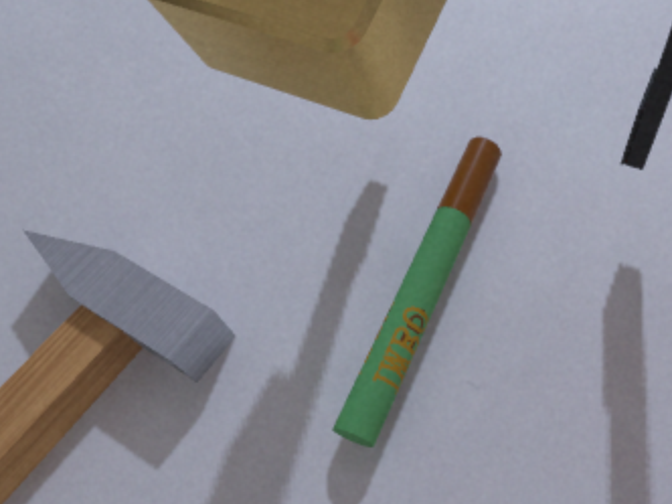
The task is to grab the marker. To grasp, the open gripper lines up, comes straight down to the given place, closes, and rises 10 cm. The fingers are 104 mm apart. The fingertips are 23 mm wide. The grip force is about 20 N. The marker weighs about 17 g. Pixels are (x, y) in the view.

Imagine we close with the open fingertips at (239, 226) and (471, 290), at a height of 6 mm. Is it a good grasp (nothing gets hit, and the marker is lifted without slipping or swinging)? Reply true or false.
true
